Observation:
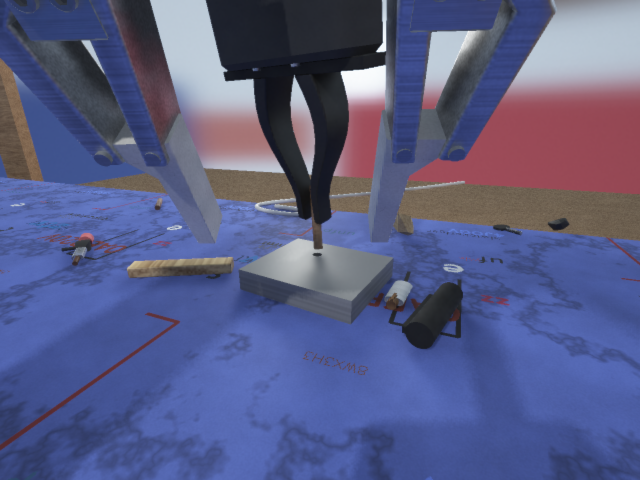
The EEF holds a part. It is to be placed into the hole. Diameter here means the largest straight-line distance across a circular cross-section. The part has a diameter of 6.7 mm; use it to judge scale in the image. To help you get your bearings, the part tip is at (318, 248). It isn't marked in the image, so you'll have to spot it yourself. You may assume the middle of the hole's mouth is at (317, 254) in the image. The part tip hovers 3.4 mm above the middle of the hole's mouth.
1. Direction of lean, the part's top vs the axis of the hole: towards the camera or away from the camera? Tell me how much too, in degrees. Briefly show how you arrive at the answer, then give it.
If it were straight, the part would be seen about 69° from end-on
It's seen about 81° from end-on
Its top leans 81 - 69 = 12° away from the camera, so its tip points towards the camera
Answer: 12° away
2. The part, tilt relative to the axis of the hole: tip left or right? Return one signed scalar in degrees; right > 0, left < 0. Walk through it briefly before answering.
Tip at (318, 248)
10 mm back along its center line: (317, 235)
If it were straight, that would be at (318, 235)
The difference has a component of 0.9 px left
At about 1.38 px/mm, that's 0.9 / 1.38 = 0.7 mm
Its top leans asin(0.7 / 10) = 4° that way, so its tip points right
Answer: 4
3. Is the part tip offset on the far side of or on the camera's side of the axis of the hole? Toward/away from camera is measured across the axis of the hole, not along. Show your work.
Tip at (318, 248), hole at (317, 254)
Gap along the axis ≈ 3.4 mm
Pushed straight in, it lands at (318, 252)
Its miss has a component of 1.6 px away from the camera
Scale that way ≈ 0.51 px/mm
Offset = 1.6 / 0.51 = 3.1 mm
Answer: Far side
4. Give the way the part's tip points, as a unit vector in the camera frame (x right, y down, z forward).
[0.07, 0.99, 0.13]
